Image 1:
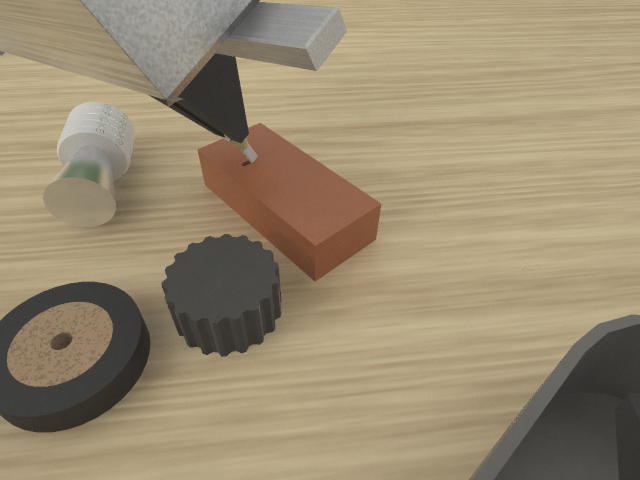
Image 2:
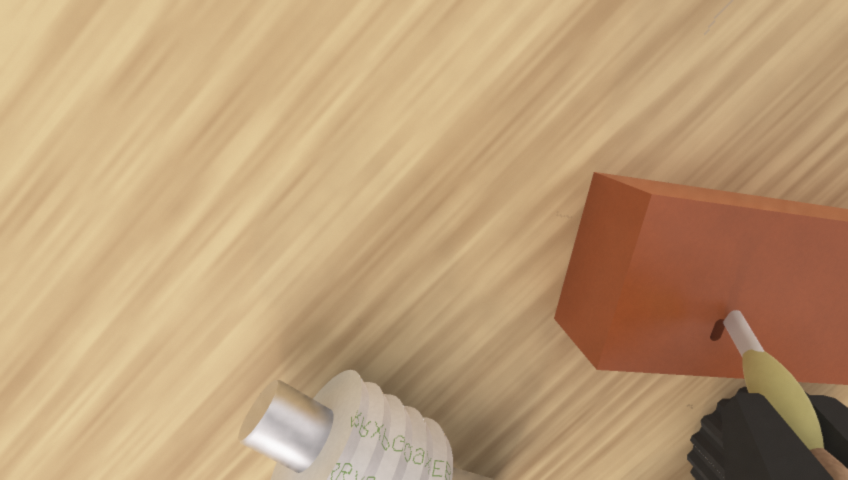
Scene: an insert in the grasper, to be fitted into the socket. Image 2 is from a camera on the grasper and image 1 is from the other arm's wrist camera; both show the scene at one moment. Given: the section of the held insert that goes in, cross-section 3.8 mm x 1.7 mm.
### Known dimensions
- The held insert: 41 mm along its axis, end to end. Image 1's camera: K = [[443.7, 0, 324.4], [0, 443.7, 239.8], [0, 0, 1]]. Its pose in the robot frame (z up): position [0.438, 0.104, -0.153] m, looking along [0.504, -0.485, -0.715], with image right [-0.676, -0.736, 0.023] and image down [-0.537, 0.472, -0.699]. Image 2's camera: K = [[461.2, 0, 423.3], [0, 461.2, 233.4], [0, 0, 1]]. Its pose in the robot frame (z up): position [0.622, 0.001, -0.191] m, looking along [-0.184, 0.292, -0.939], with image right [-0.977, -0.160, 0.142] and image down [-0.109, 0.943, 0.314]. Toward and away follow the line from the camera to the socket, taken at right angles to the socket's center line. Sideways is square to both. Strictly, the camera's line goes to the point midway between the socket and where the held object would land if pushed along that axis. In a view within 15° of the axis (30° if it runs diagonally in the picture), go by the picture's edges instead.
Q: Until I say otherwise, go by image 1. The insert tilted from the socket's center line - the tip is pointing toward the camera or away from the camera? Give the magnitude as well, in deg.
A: 9° away
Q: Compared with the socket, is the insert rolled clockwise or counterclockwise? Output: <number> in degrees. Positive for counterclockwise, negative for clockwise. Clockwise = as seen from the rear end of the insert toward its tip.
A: 10
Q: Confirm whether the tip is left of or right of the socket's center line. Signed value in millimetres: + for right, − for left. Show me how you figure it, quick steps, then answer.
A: Tip at [253, 159], socket at [246, 163]
Gap along the axis ≈ 0.9 mm
Pushed straight in, it lands at [254, 160]
Its miss has a component of 7.6 px right
Scale that way ≈ 2.68 px/mm
Offset = 7.6 / 2.68 = 2.8 mm
Answer: 2.8
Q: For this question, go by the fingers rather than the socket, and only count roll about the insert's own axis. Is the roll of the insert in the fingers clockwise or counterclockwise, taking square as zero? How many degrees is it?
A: 0°
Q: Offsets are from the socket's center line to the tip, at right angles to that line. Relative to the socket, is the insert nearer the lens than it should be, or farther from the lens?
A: Farther
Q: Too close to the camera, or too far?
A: Too far.
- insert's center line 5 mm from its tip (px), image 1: [247, 150]
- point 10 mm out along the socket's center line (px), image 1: [243, 140]
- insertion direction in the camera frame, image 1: [-0.02, 0.70, 0.71]
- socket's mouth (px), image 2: [718, 330]
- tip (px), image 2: [731, 317]
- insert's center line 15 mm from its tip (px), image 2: [780, 402]
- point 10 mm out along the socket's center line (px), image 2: [767, 364]
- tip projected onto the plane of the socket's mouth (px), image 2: [727, 314]
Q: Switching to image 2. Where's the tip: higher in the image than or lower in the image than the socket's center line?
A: higher
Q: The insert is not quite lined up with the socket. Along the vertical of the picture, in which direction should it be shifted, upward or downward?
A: Downward
